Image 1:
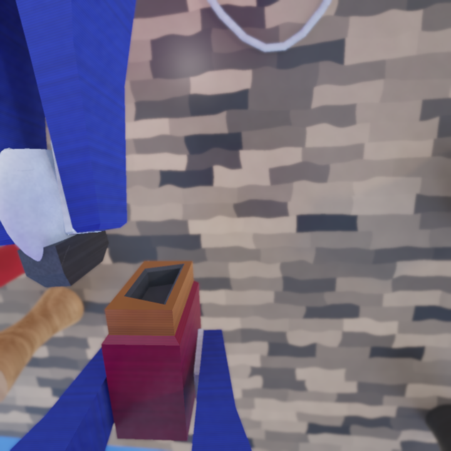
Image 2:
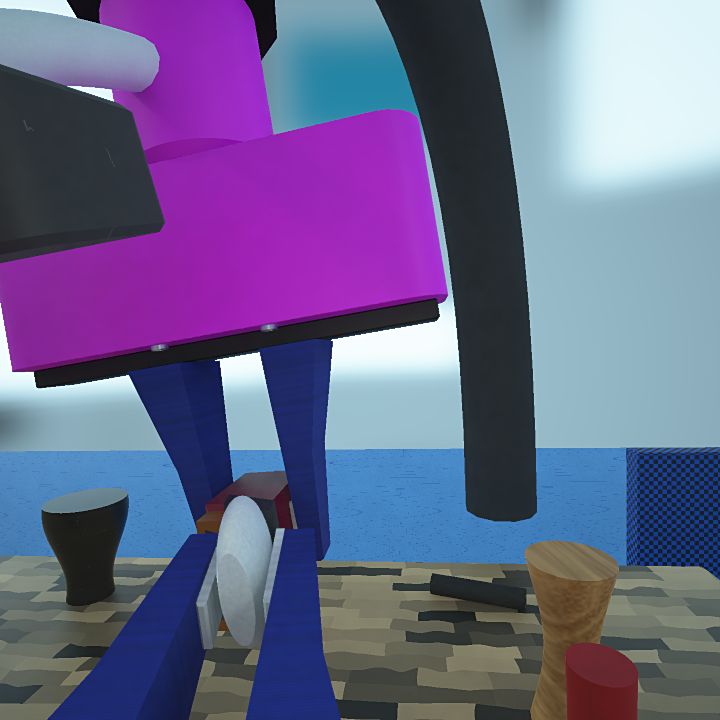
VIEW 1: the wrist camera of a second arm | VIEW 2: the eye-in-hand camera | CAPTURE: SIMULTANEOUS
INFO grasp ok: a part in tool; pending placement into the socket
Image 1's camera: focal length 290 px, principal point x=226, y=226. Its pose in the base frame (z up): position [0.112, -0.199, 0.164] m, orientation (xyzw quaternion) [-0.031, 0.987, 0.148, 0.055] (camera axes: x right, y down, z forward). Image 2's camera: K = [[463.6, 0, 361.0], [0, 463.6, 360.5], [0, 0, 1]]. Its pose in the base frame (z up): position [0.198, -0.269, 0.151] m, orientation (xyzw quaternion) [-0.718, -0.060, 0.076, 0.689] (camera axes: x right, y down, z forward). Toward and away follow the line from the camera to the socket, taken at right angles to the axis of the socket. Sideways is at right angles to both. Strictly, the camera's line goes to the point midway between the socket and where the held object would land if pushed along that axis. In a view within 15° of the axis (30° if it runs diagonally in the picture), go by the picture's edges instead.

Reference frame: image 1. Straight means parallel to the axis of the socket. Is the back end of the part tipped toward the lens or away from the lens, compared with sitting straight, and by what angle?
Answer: Away from the lens, 8°

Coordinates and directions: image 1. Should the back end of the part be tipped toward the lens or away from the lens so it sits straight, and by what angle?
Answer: Toward the lens, 8°
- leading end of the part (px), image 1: x=74, y=274
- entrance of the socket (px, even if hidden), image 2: x=231, y=575
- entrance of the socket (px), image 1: x=155, y=281
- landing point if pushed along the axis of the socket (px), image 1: x=81, y=312

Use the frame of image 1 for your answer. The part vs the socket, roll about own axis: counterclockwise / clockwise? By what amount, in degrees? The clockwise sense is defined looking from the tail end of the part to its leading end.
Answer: counterclockwise, 4 degrees
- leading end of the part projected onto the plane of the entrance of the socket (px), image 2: x=274, y=513
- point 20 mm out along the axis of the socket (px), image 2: x=195, y=621
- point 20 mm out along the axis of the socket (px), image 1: x=149, y=214

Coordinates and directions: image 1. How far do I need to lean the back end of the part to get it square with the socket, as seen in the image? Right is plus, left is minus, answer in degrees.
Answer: 7°

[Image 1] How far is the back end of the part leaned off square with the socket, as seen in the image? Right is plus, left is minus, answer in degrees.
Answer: -7°
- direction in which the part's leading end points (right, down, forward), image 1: [0.19, 0.96, 0.20]
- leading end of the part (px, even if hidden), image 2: x=261, y=528

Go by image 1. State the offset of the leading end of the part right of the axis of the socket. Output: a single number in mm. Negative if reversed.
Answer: -19.2

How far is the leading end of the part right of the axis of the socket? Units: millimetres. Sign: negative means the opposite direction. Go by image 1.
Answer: -19.2

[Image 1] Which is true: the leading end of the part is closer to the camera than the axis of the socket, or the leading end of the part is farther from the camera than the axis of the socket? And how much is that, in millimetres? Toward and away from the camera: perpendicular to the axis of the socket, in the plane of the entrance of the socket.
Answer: closer, 8.9 mm

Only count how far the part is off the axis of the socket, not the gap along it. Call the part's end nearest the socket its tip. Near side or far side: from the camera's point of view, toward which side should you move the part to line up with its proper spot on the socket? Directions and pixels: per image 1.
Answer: Far side
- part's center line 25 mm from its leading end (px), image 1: x=40, y=166
